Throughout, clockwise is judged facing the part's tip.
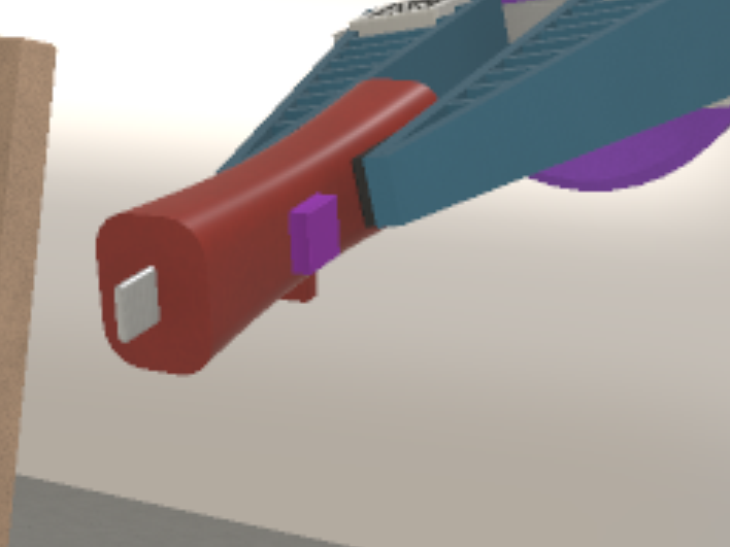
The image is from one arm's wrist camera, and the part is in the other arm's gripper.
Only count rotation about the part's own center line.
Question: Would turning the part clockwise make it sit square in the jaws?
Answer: no
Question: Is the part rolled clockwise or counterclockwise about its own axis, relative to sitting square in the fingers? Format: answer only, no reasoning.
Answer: clockwise
